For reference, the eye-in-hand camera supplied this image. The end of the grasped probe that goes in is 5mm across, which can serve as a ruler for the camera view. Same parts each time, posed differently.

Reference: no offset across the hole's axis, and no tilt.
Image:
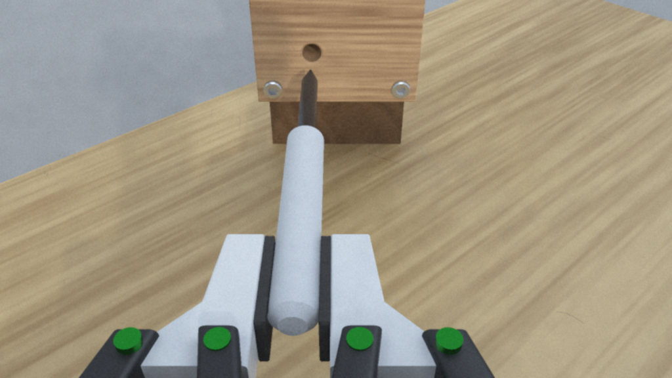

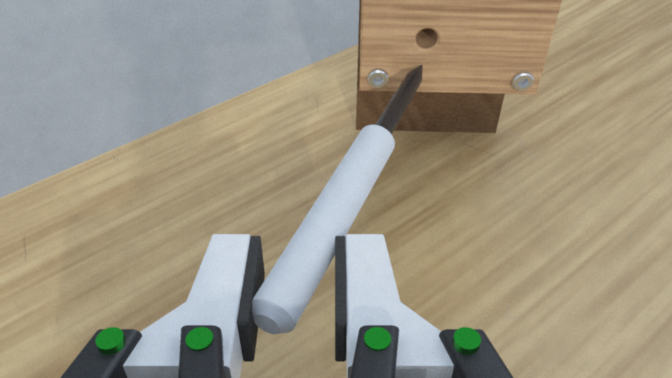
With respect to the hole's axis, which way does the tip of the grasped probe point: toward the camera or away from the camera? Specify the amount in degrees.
5° away
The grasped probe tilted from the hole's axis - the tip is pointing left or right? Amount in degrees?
20° right
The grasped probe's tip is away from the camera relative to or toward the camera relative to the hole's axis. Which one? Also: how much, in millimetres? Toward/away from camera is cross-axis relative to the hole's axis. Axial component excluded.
8.2 mm away
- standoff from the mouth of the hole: 0.3 mm
